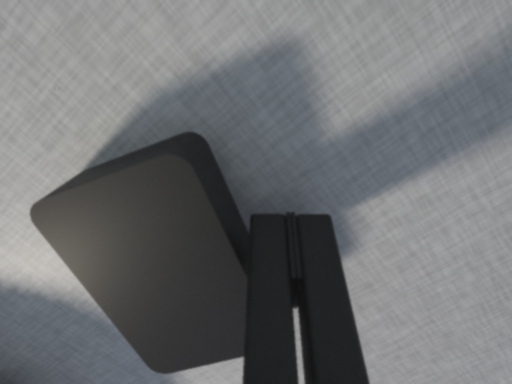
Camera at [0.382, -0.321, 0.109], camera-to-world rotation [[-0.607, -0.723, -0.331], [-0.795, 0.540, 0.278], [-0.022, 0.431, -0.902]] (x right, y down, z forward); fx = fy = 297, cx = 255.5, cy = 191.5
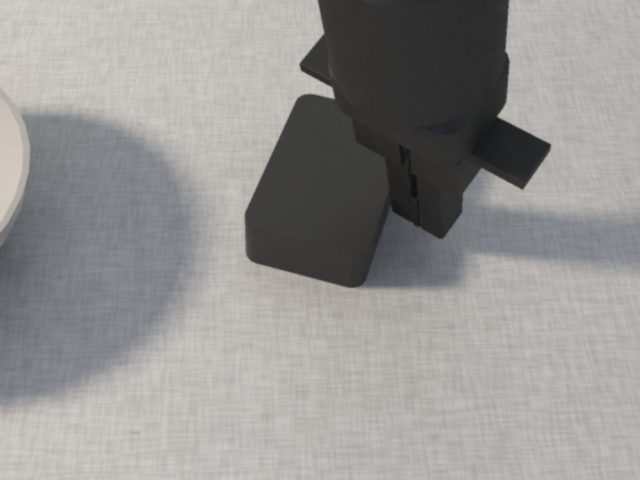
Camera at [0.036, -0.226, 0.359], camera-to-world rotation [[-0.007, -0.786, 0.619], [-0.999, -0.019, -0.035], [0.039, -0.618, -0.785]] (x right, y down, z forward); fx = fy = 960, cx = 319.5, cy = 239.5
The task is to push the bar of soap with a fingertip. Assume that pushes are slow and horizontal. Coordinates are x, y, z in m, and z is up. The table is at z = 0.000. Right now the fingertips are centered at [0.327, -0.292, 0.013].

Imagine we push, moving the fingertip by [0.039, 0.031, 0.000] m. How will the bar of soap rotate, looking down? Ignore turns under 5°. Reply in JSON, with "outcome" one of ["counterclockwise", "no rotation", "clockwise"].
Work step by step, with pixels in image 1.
The push goes from [289, 228] to [158, 199].
In image 1, it goes mostly left.
The center of mass is at [176, 262].
The push's line passes above the center of mass.
Pushing left, above the center of mass, turns it counterclockwise.
Answer: {"outcome": "counterclockwise"}

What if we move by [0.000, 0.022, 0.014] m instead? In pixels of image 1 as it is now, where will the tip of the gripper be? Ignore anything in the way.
[241, 281]

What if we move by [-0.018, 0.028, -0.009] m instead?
[258, 276]

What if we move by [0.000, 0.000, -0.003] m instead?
[288, 224]
